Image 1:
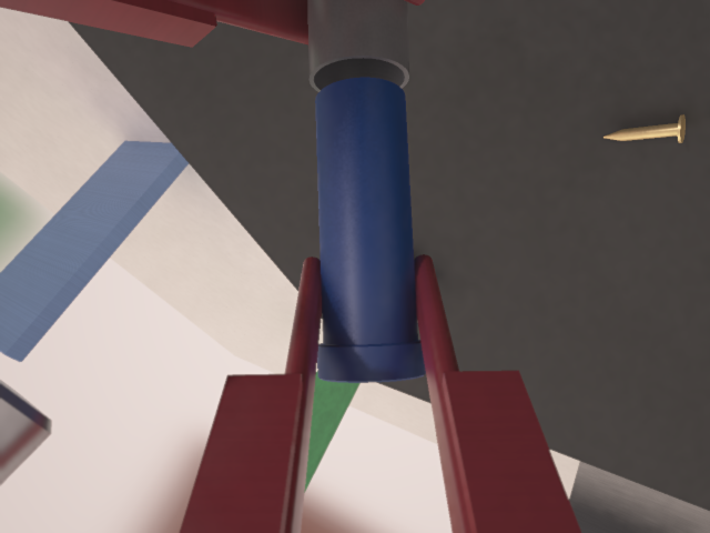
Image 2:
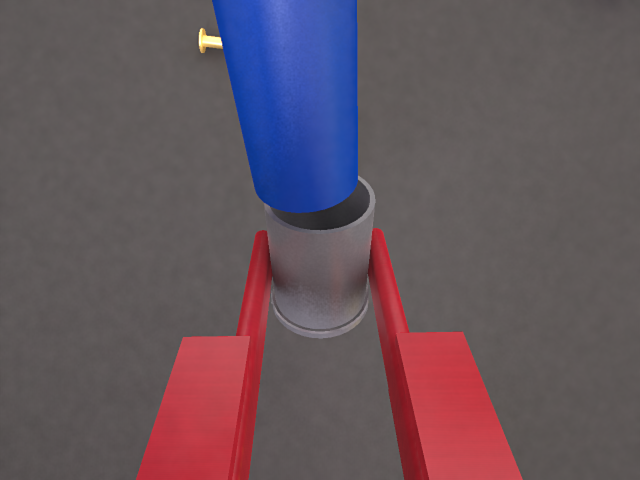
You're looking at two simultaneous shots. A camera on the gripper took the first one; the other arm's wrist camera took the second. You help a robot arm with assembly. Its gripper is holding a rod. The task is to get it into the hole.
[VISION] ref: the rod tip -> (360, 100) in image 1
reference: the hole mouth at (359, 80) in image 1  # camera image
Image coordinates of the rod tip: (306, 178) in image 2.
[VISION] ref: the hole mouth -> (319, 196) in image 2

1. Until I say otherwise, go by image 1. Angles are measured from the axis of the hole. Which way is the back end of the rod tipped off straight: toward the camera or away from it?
The back end is tipped toward the camera.
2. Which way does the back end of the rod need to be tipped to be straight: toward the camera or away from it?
The back end needs to be tipped away from the camera.
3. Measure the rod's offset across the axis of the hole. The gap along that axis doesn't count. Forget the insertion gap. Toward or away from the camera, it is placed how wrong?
Too much toward the camera
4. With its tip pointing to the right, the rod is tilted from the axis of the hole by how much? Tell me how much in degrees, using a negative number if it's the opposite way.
-1
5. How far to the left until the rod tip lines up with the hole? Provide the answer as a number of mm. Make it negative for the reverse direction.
0
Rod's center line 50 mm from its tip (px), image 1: (366, 256)
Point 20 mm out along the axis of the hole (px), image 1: (360, 140)
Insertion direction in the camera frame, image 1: [-0.02, -1.00, 0.03]
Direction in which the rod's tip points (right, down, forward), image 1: [-0.04, -0.99, 0.10]
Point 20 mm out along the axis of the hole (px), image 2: (318, 135)
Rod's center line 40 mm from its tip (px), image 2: (287, 20)
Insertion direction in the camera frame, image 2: [0.01, 0.73, 0.69]
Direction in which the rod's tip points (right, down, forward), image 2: [0.07, 0.70, 0.71]
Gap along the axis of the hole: 9 mm
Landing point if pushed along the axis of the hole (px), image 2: (306, 204)
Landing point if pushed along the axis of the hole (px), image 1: (359, 73)
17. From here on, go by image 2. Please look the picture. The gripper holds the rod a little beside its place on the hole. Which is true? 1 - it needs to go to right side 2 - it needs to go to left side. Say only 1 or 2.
1
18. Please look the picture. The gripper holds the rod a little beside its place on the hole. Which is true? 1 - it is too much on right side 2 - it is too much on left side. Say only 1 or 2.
2
